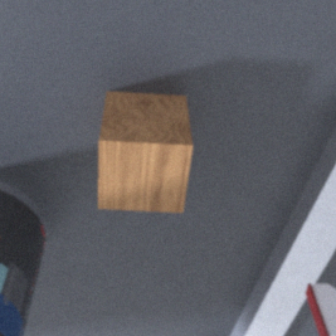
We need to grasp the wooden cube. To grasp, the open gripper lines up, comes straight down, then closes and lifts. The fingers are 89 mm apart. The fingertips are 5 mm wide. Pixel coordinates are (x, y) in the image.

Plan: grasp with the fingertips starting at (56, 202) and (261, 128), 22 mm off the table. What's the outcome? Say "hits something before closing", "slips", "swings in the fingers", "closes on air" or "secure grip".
secure grip
